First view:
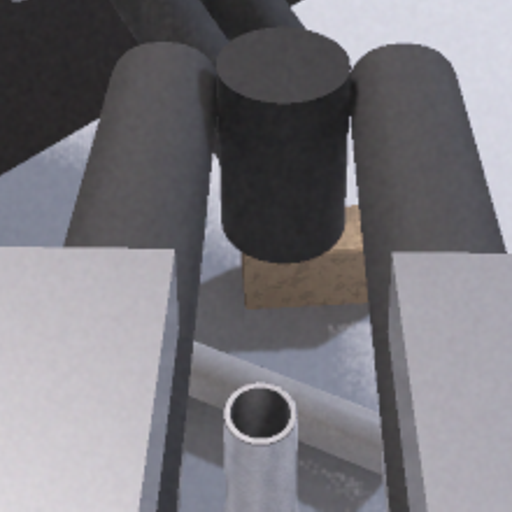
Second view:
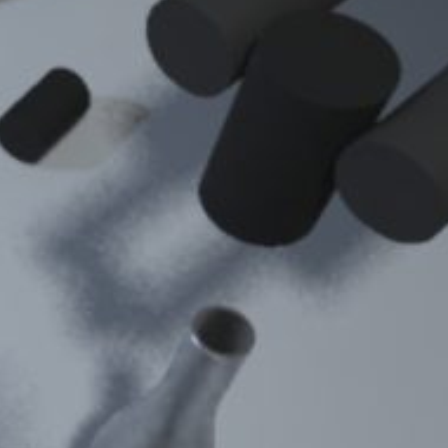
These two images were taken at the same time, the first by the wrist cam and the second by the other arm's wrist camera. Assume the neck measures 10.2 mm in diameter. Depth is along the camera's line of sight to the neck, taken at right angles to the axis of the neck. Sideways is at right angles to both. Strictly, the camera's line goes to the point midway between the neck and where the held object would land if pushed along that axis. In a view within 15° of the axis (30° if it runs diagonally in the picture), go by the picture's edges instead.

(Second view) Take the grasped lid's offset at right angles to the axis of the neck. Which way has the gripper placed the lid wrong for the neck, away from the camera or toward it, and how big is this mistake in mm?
Toward the camera, 3 mm.

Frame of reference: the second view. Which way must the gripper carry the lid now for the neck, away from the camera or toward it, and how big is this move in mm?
Away from the camera, 3 mm.

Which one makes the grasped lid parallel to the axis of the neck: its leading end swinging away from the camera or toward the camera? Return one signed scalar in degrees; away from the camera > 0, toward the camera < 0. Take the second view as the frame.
0

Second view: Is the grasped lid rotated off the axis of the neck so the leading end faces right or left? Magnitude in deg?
0°

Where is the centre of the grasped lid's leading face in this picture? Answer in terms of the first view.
(283, 220)

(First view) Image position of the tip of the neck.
(260, 412)

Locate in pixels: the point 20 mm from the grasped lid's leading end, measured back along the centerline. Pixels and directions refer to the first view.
(283, 91)

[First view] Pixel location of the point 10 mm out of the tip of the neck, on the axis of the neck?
(259, 361)

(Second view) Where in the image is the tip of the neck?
(223, 331)

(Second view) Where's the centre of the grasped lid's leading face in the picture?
(257, 201)

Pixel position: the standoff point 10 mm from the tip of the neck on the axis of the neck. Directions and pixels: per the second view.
(243, 294)

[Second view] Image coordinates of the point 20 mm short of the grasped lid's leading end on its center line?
(315, 84)

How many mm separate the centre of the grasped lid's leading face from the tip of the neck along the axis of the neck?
31 mm

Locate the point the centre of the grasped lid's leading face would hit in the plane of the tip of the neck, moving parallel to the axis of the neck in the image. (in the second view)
(192, 331)

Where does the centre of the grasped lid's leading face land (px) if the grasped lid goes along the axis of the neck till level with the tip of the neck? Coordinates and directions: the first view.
(282, 389)

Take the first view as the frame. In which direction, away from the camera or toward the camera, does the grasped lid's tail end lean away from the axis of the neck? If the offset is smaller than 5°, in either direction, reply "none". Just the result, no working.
none

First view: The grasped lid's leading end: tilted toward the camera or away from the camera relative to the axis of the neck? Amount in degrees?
0°
